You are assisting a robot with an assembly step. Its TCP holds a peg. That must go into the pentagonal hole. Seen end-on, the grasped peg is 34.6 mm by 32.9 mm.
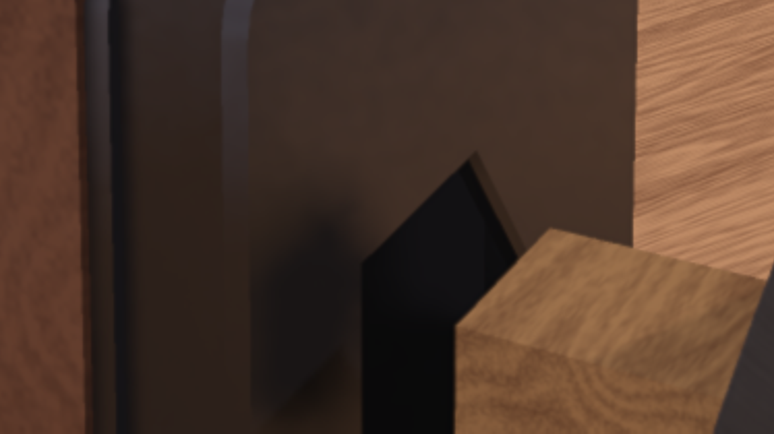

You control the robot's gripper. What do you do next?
Move the peg 3.5 mm up in the image and 5.3 mm away from the camera. Then slide it straight in.

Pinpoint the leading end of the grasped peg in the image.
[522, 374]

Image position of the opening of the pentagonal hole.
[444, 323]

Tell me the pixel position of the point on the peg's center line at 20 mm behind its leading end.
[671, 416]

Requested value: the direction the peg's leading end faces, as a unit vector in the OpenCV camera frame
[-0.71, -0.13, 0.69]

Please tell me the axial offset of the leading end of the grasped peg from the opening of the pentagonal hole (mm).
15.3 mm

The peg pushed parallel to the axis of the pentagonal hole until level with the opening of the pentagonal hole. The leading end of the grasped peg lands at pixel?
[416, 344]

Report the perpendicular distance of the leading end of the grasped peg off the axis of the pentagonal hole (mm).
6.3 mm
